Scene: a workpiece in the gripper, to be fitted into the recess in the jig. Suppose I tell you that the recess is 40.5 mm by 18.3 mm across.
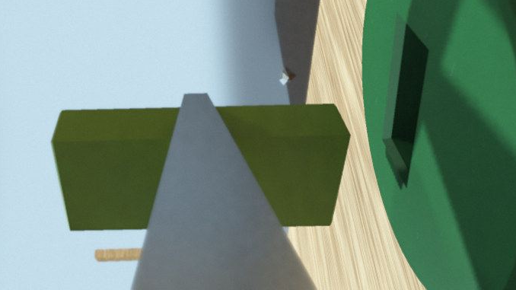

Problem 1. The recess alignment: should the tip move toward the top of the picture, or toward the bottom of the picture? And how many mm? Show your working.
Tip at [334, 166], recess at [401, 101]
Gap along the axis ≈ 16.8 mm
Pushed straight in, it lands at [390, 163]
Its miss has a component of 61.0 px toward the bottom of the picture
Scale that way ≈ 3.47 px/mm
Offset = 61.0 / 3.47 = 17.6 mm
=> 17.6 mm up
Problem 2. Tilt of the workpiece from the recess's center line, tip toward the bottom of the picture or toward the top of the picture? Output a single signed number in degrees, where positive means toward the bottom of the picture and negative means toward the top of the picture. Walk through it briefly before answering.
Tip at [334, 166]
50 mm back along its center line: [173, 169]
If it were straight, that would be at [174, 174]
The difference has a component of 5.7 px toward the top of the picture
At about 3.21 px/mm, that's 5.7 / 3.21 = 1.8 mm
Its tail end leans asin(1.8 / 50) = 2° that way, so its tip points toward the bottom of the picture
=> 2
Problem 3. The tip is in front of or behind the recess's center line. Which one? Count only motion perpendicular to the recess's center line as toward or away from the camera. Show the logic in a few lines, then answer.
Tip at [334, 166], recess at [401, 101]
Gap along the axis ≈ 16.8 mm
Pushed straight in, it lands at [390, 163]
Its miss has a component of 19.0 px away from the viewer
Scale that way ≈ 1.13 px/mm
Offset = 19.0 / 1.13 = 16.8 mm
=> behind
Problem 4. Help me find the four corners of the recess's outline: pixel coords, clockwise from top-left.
[398, 21], [424, 53], [405, 178], [384, 138]
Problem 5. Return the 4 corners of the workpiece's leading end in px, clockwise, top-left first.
[336, 106], [350, 135], [332, 222], [320, 191]
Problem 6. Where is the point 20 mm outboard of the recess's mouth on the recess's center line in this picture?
[328, 106]
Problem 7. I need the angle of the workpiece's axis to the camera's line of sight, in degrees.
73
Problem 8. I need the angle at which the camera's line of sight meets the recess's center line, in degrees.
71
